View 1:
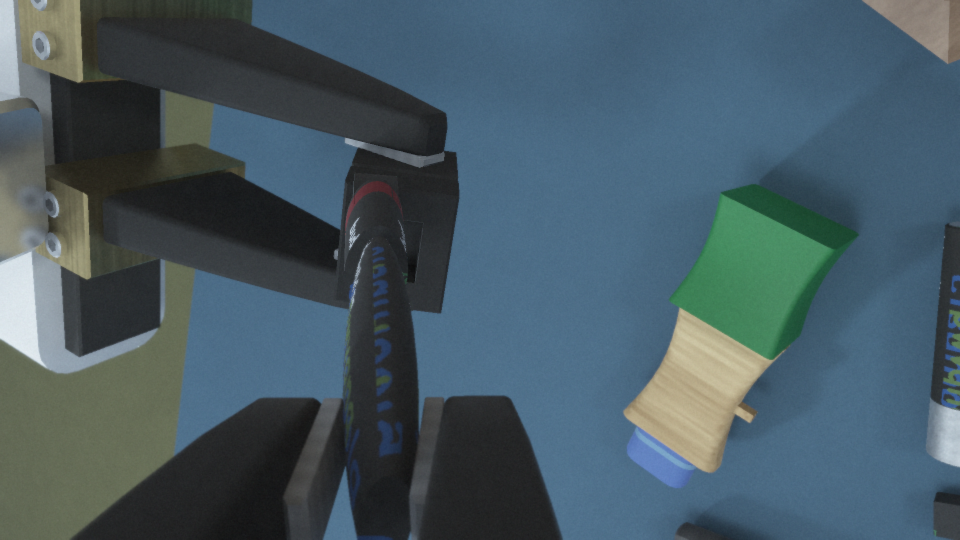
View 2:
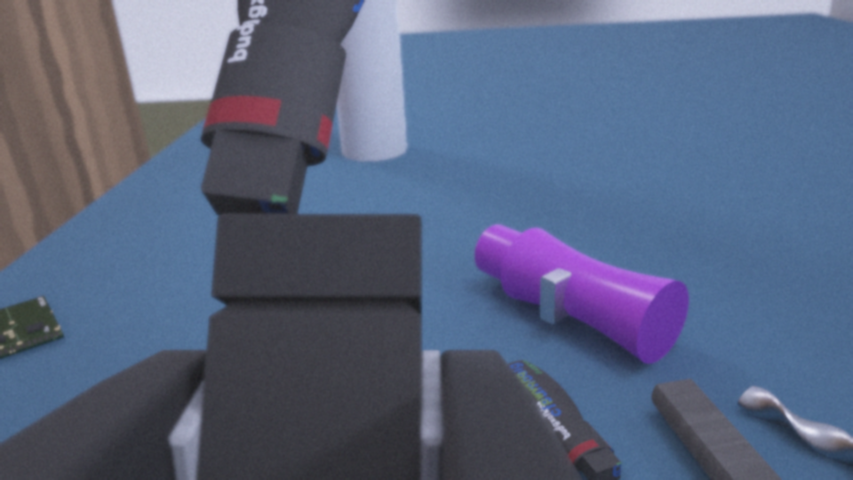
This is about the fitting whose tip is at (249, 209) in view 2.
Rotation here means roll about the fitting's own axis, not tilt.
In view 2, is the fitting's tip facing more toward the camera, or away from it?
Toward

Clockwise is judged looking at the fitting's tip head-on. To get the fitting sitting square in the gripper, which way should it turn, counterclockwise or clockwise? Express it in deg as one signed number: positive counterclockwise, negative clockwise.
-9.6

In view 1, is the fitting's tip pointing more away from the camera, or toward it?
Away
